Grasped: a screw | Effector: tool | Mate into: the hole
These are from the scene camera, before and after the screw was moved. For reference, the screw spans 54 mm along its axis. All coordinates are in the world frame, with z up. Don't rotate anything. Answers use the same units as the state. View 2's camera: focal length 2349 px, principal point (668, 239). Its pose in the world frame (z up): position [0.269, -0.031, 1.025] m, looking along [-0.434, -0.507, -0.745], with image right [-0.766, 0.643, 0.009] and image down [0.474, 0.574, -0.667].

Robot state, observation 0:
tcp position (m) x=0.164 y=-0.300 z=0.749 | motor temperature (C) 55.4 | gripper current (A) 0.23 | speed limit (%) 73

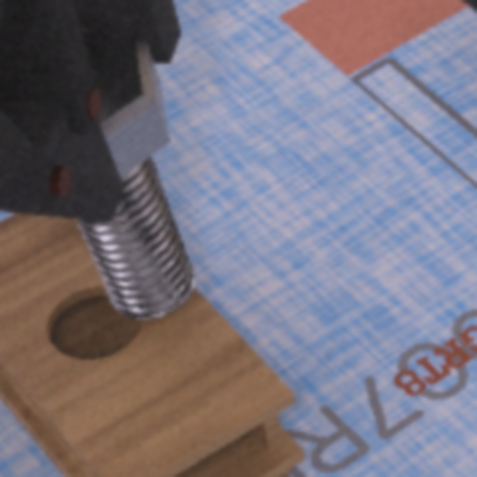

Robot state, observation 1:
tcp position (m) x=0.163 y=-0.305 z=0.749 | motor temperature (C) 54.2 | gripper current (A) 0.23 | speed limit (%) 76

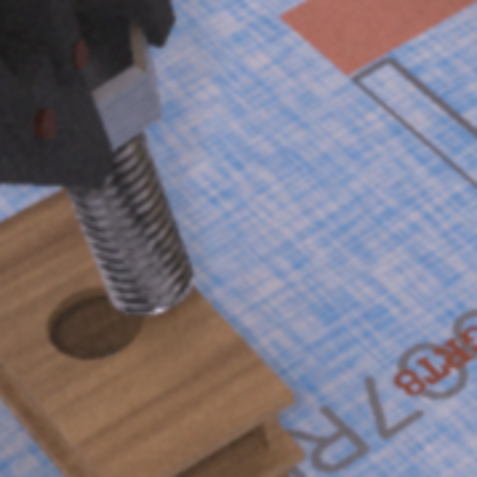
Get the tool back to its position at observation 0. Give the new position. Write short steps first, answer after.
Now at x=0.163 y=-0.305 z=0.749
Move by x=0.001 y=0.005 z=0.000
x: 0.163 + 0.001 = 0.164
y: -0.305 + 0.005 = -0.300
z: 0.749 + 0.000 = 0.749
Answer: x=0.164 y=-0.300 z=0.749

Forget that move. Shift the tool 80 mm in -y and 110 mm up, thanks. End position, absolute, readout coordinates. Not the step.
x=0.163 y=-0.385 z=0.859
